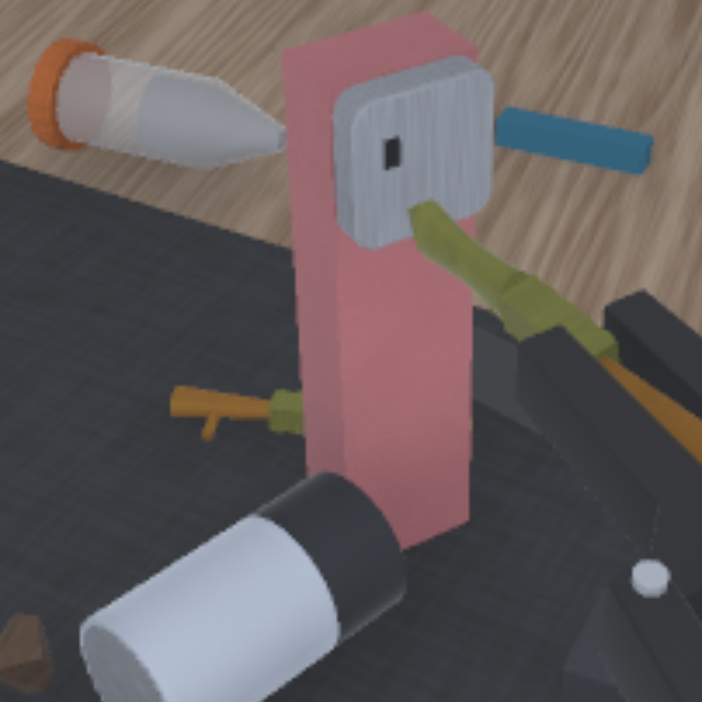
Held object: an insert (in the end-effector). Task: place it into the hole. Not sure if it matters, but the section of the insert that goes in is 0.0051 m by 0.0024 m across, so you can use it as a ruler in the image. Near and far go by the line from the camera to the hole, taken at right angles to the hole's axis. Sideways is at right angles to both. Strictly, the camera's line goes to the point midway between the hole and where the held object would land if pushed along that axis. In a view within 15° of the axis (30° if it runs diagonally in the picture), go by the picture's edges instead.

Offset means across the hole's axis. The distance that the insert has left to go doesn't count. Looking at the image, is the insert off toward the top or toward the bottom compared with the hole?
It's off toward the bottom of the image.

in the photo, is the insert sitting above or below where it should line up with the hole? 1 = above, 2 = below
2

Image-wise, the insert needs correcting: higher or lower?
Higher

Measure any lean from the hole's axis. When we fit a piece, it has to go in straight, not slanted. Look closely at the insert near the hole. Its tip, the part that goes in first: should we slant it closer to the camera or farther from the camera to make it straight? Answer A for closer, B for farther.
B

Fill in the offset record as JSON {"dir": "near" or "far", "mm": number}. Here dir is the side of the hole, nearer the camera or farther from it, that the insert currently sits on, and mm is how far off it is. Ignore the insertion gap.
{"dir": "near", "mm": 5.2}
